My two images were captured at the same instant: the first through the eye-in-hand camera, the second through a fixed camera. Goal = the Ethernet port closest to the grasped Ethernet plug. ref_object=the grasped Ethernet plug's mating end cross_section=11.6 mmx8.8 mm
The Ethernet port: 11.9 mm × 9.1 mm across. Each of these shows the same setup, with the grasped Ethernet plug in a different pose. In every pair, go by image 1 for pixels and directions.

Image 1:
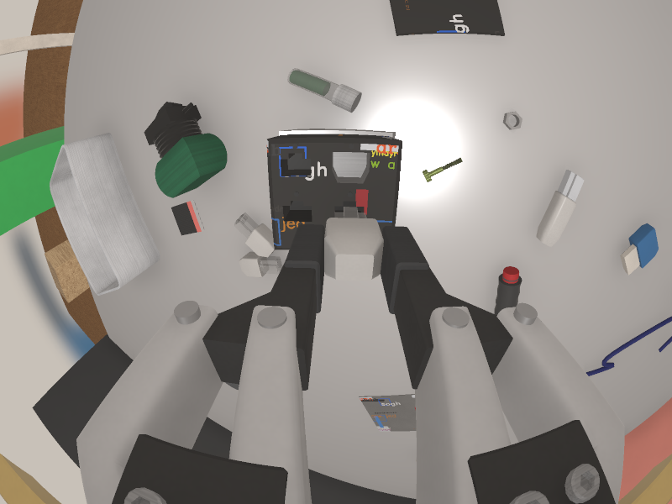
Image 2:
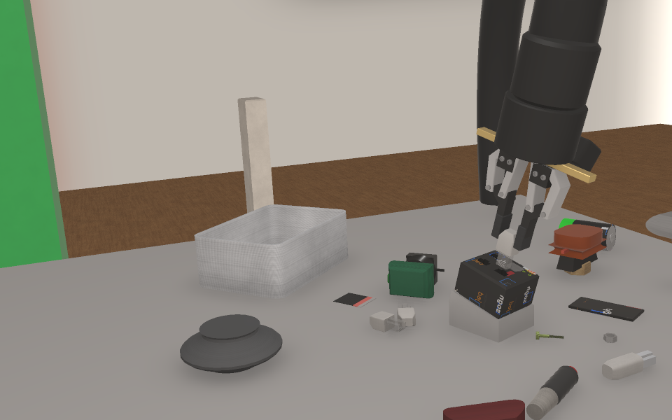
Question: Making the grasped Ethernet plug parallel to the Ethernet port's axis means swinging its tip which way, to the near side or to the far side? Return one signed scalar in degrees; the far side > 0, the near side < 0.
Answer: 0.0
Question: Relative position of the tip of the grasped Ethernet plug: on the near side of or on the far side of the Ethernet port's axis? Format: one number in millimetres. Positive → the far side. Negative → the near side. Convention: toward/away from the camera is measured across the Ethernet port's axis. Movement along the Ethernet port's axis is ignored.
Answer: 0
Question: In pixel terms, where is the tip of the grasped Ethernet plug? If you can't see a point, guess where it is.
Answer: [349, 220]

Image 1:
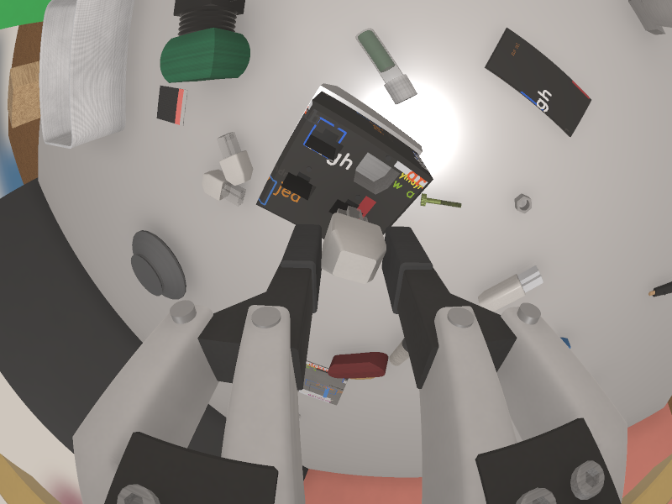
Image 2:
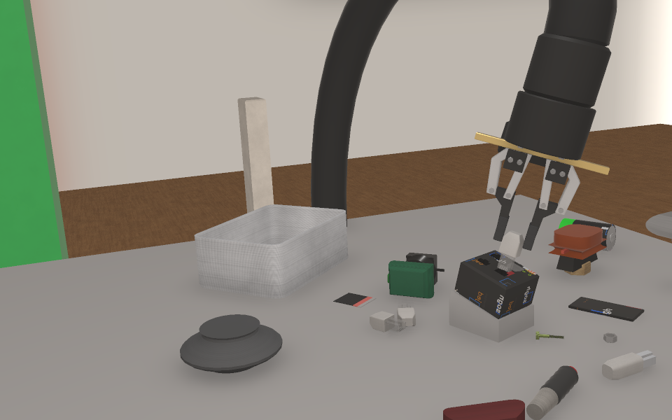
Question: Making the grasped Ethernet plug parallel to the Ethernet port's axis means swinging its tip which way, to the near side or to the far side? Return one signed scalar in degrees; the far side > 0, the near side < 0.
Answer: -12.5
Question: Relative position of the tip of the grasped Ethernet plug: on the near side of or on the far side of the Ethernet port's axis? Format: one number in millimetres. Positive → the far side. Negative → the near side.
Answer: 1
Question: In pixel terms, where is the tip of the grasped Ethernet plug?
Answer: [349, 220]

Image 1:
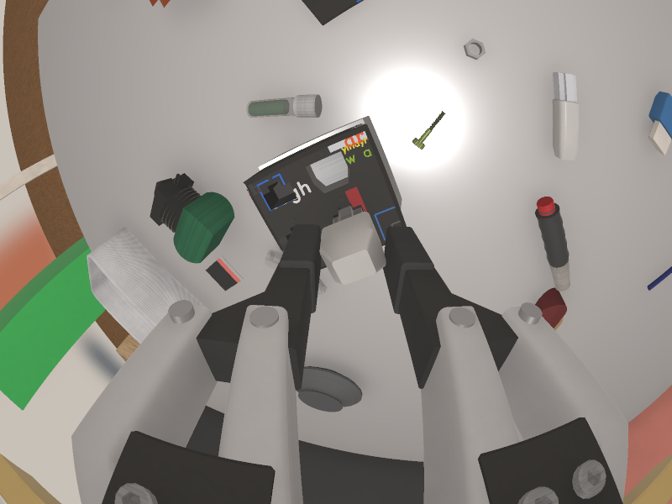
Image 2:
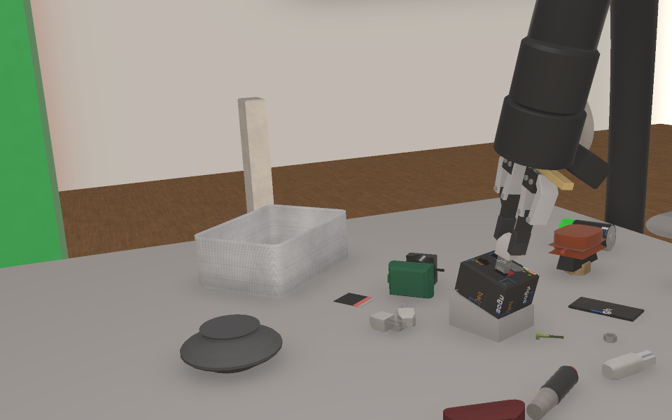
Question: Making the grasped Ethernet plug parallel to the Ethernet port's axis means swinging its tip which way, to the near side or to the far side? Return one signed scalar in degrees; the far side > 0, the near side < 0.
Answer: 0.0
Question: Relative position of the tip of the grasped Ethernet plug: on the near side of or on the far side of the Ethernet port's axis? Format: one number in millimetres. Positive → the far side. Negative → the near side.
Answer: 0
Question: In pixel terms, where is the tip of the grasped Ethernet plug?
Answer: [350, 220]

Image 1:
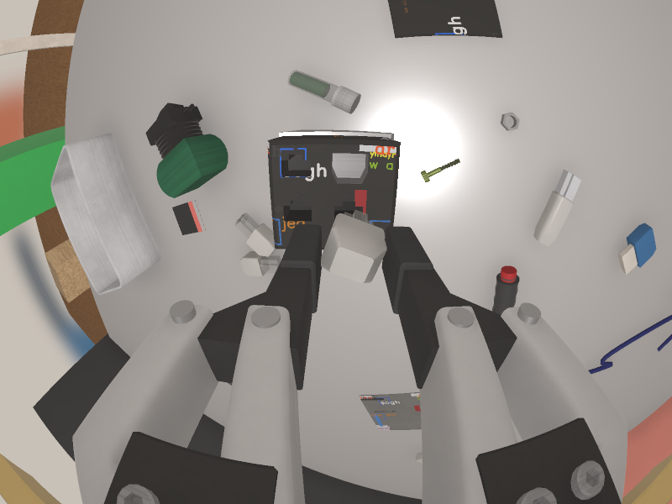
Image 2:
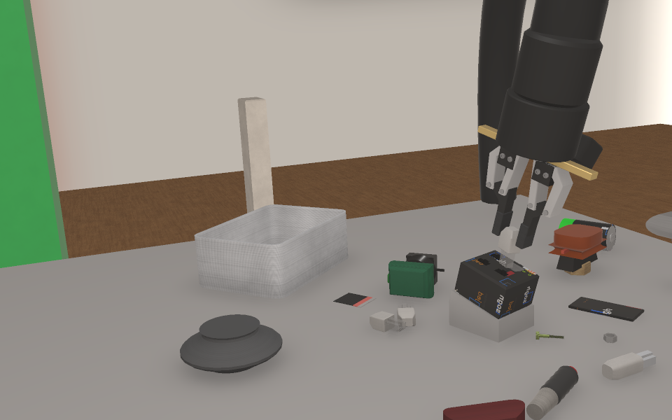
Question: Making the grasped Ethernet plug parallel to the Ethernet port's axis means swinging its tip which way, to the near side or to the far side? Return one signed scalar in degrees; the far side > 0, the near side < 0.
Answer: -4.4
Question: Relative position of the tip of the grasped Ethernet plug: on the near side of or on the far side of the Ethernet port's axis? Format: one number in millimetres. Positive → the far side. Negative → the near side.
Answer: 1
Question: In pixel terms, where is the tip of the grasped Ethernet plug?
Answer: [356, 224]
